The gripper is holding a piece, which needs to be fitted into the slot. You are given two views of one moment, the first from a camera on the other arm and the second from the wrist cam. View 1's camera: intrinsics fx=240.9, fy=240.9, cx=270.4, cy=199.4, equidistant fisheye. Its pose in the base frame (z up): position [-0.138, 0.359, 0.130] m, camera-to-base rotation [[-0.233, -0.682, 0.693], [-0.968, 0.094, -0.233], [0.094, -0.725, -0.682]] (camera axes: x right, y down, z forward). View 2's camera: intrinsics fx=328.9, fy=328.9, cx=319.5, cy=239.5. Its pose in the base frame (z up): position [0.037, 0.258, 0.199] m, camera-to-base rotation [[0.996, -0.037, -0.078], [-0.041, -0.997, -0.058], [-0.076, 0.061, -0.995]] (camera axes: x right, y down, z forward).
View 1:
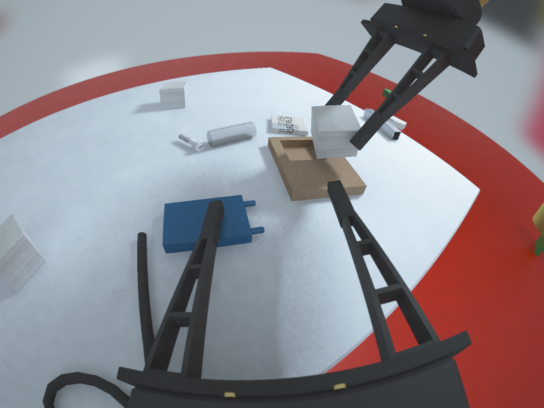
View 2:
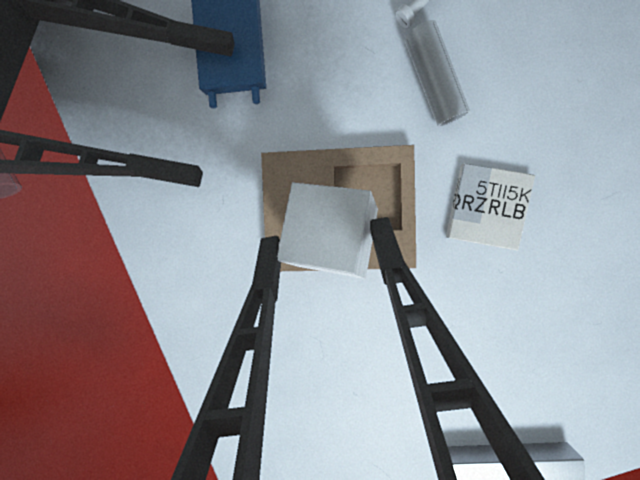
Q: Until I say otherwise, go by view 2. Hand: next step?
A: Swing the piece's rear end 11° to the right and 13° toward the bottom of the picture, pivoting on its leading end. Twist it 11° anticlockwise, as seen from its rear end. Move the piece 16.6 mm to the right and 21.9 mm toward the top of the picture. Then slide it straight in.
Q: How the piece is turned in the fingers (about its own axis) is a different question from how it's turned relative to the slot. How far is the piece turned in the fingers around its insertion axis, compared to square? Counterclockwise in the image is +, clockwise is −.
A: -20°
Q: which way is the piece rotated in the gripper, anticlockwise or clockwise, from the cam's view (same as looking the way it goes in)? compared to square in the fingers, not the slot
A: clockwise
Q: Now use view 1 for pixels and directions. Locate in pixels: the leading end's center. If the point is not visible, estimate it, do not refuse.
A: [332, 143]
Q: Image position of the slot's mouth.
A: [302, 149]
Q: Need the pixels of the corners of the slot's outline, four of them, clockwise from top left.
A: [279, 140], [313, 139], [327, 159], [290, 160]
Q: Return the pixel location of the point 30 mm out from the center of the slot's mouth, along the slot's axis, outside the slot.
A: [307, 122]
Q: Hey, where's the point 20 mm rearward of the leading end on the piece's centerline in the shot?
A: [334, 127]
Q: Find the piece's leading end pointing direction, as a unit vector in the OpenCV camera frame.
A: [0.09, 0.54, 0.83]
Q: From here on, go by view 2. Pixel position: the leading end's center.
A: [337, 238]
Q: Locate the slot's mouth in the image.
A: [367, 198]
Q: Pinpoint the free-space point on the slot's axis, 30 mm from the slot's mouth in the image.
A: [372, 194]
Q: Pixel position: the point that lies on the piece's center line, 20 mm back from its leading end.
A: [328, 231]
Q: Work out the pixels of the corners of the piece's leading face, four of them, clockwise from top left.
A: [312, 202], [376, 210], [364, 277], [300, 265]
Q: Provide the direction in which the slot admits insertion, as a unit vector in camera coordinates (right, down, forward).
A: [0.08, -0.06, 1.00]
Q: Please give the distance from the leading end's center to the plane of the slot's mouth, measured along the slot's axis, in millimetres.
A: 16.4
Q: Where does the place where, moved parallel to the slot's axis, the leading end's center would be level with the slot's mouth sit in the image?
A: [338, 236]
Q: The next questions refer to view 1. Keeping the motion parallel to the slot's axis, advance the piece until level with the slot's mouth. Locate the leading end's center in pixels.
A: [328, 158]
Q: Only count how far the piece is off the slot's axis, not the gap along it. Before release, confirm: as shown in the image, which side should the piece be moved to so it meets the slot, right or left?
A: Left
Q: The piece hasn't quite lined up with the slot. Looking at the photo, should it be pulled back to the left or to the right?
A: It should be pulled back to the left.
